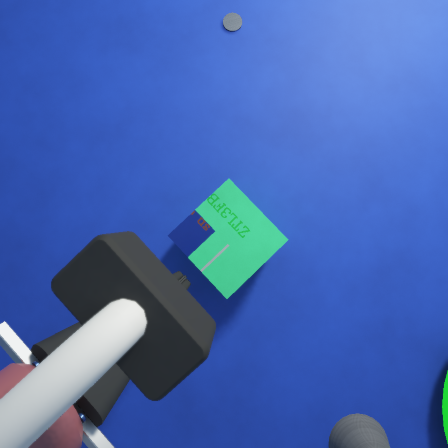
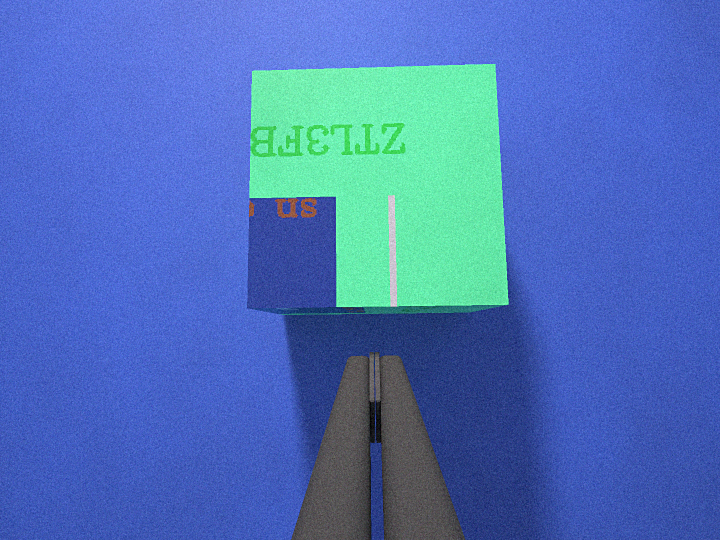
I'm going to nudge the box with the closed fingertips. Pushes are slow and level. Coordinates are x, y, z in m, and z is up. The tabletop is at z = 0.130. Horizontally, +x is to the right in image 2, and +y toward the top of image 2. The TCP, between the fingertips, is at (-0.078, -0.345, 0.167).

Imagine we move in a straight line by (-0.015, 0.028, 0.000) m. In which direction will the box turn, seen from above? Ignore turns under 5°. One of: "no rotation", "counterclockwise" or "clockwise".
clockwise

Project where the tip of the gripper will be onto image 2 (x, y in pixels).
(324, 279)

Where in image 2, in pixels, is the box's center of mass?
(374, 206)
